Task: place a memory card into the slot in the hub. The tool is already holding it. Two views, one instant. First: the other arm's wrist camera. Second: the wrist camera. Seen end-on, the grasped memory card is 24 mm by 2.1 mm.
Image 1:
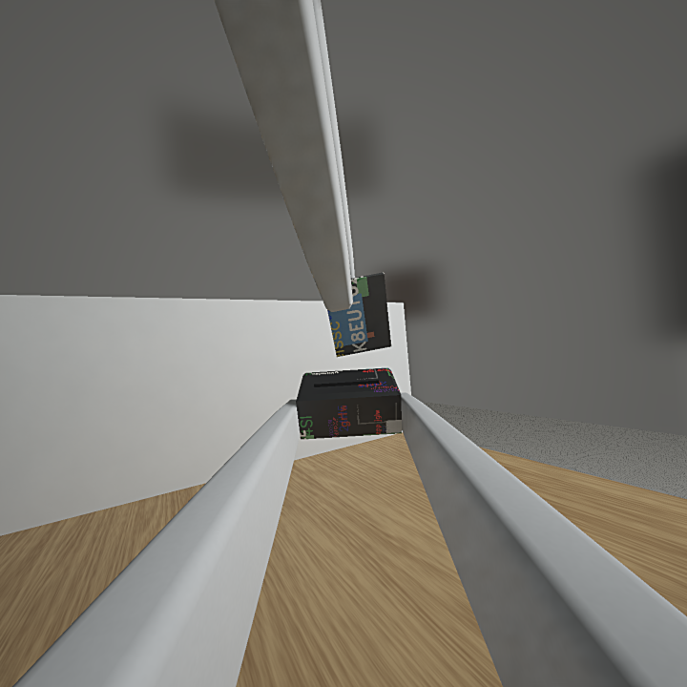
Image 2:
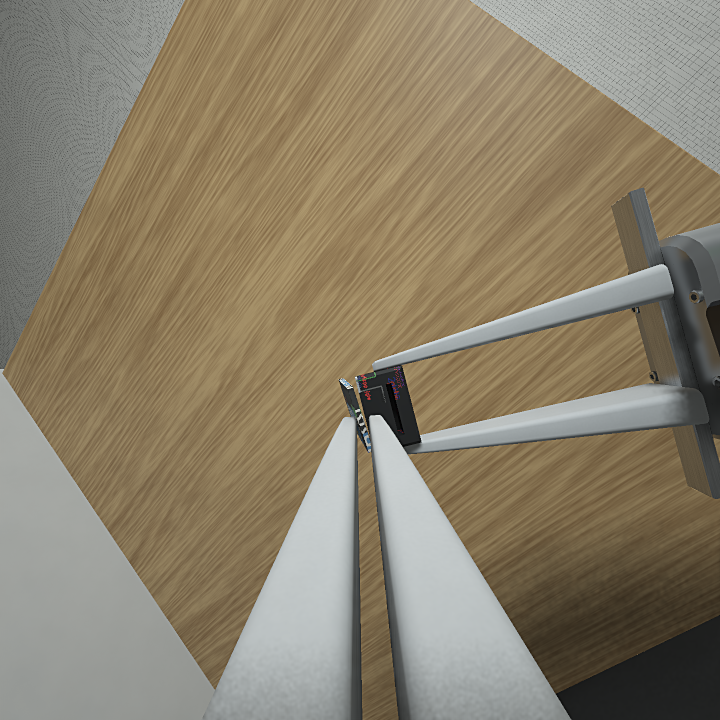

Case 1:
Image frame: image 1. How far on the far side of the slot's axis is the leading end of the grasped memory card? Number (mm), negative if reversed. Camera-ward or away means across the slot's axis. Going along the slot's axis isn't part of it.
20.1

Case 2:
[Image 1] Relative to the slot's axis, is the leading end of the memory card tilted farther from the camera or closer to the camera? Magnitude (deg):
farther, 8°

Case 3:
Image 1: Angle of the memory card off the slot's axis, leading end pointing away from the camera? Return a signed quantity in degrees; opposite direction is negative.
8

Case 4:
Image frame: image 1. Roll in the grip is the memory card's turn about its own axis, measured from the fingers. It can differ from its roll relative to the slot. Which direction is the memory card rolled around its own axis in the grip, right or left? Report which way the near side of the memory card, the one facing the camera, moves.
right

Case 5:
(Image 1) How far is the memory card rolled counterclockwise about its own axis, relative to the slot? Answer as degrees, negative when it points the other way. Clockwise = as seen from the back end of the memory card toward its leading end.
4

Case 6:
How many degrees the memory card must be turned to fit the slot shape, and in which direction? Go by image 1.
4° clockwise

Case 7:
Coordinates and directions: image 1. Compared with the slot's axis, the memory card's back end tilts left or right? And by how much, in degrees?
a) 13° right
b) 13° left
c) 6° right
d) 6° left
d
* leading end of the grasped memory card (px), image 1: (363, 351)
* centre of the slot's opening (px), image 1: (346, 383)
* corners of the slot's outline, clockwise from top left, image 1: (313, 384), (378, 380), (379, 383), (313, 387)
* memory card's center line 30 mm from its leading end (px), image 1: (353, 283)
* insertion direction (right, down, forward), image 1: [0.06, 0.95, 0.31]
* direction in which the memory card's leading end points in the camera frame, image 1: [0.16, 0.88, 0.44]
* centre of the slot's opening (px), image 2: (395, 409)
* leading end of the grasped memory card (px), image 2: (348, 404)
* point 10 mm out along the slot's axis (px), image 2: (397, 412)
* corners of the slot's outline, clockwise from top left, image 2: (385, 384), (391, 382), (404, 434), (398, 436)
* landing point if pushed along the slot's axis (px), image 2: (349, 402)
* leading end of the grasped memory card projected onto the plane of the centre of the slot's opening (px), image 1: (364, 362)

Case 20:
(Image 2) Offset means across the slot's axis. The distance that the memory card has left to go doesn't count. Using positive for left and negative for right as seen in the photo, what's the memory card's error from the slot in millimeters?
+21.2 mm
